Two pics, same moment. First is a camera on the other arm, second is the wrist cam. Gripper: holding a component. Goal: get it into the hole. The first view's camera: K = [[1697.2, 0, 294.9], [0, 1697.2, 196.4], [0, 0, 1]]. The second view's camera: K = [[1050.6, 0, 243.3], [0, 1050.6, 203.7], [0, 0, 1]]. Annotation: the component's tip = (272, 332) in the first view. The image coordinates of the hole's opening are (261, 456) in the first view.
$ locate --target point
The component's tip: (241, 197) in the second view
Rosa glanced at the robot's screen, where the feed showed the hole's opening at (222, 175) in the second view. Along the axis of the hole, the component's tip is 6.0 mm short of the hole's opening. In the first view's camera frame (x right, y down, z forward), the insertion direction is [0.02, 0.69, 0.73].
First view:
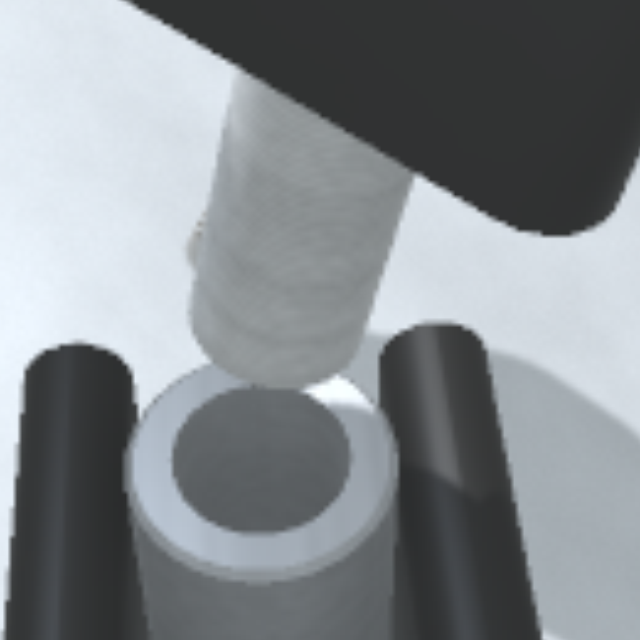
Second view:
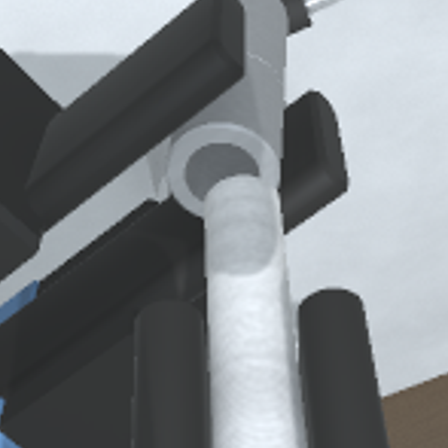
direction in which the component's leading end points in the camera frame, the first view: [-0.17, 0.67, 0.72]
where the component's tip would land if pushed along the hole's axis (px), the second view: (244, 168)
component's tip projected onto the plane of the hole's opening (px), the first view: (275, 411)
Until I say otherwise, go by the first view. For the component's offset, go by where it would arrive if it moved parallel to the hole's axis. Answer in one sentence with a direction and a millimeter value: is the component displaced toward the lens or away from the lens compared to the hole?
It is displaced 3 mm away from the lens.
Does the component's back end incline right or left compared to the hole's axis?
right
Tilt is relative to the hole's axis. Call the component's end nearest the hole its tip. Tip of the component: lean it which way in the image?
Right
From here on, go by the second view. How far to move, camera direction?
1 mm away from the camera.
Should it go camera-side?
No.
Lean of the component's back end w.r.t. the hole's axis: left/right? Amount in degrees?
right, 7°
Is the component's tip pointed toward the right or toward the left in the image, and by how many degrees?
Toward the left, 7°
